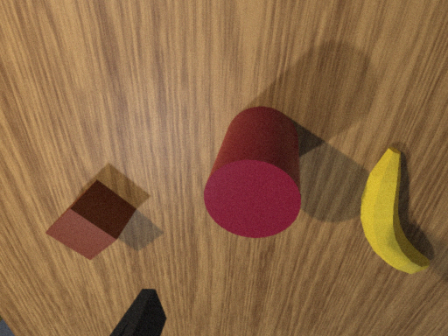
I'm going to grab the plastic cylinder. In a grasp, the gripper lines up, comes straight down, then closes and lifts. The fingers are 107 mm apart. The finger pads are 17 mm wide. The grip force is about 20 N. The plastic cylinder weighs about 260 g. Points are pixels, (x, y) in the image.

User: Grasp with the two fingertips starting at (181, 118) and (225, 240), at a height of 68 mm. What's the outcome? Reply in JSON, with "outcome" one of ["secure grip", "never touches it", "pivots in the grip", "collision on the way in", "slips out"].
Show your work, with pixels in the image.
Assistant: Way in: clear.
The fingers overlap it by 22 mm from their tips.
They meet a corner or a slope.
That's too steep for friction to hold.
Answer: {"outcome": "slips out"}
